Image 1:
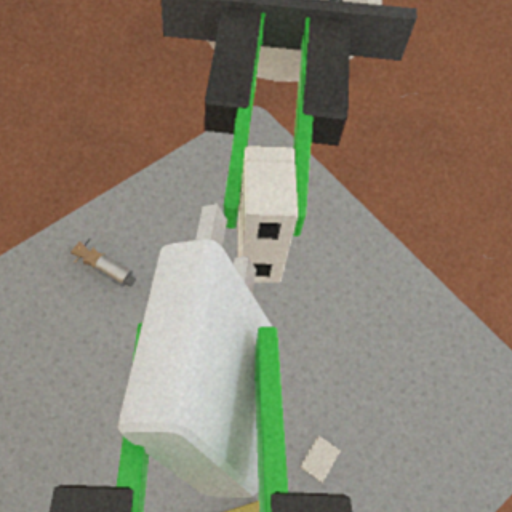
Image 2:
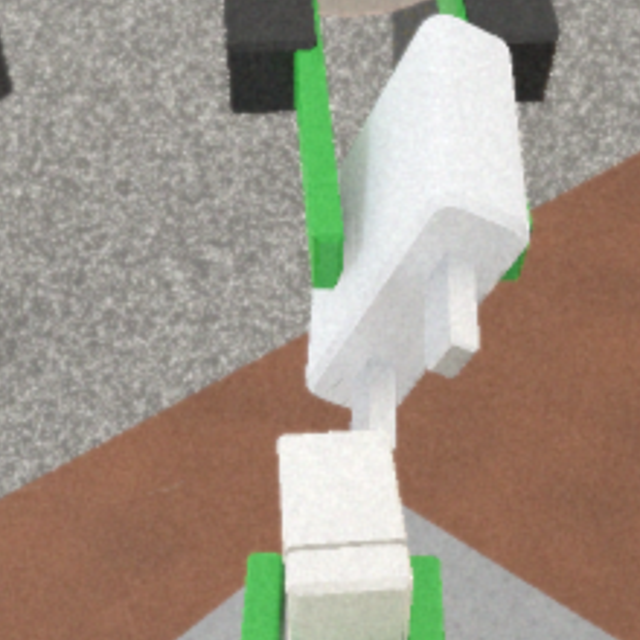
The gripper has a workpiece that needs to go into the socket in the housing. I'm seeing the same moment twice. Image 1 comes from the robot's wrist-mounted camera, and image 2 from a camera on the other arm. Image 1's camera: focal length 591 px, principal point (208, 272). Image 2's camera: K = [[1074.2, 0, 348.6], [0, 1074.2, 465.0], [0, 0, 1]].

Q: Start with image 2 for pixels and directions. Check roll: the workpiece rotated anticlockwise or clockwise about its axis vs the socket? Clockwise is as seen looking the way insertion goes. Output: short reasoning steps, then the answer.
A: Across its tip, its midline runs from (396, 408) to (423, 417)
Matched to the socket, that would run from (394, 412) to (425, 413)
So it's rolled about 25° anticlockwise
Answer: Anticlockwise
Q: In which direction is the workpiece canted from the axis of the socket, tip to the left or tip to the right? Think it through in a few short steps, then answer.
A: Tip at (410, 412)
50 mm back along its center line: (408, 173)
If it were straight, that would be at (369, 195)
The difference has a component of 41.3 px to the right
At about 6.23 px/mm, that's 41.3 / 6.23 = 6.6 mm
Its rear end leans asin(6.6 / 50) = 8° that way, so its tip points to the left
Answer: Left
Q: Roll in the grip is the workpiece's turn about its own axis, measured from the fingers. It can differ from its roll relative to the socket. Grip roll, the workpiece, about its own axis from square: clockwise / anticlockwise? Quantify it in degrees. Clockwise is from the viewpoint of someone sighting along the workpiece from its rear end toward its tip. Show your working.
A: Across its tip, its midline runs from (396, 408) to (423, 417)
Square in the fingers, that would run from (394, 412) to (425, 413)
So it's rolled about 24° anticlockwise
Answer: Anticlockwise, 24°
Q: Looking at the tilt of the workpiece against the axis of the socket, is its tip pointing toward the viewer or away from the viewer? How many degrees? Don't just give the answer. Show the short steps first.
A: Tip at (410, 412)
50 mm back along its center line: (408, 173)
If it were straight, that would be at (369, 195)
The difference has a component of 17.7 px toward the viewer
At about 5.34 px/mm, that's 17.7 / 5.34 = 3.3 mm
Its rear end leans asin(3.3 / 50) = 4° that way, so its tip points away from the viewer
Answer: Away, 4°
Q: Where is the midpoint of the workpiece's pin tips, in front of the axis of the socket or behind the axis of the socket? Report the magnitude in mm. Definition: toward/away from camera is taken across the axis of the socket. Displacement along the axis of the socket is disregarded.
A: In front, 14.2 mm
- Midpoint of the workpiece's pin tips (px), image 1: (231, 238)
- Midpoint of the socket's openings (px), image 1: (264, 251)
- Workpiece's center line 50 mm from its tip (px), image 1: (201, 418)
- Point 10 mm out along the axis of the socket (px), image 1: (265, 281)
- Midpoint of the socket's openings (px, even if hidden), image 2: (332, 527)
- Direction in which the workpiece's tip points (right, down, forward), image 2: [-0.03, 0.79, -0.61]
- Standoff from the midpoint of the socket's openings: 5.7 mm
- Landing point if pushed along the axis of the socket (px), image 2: (416, 444)
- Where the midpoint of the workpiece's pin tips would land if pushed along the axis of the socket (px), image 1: (231, 220)
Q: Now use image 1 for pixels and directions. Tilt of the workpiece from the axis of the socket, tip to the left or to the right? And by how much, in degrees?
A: Right, 7°
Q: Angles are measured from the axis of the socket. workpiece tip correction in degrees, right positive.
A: -7
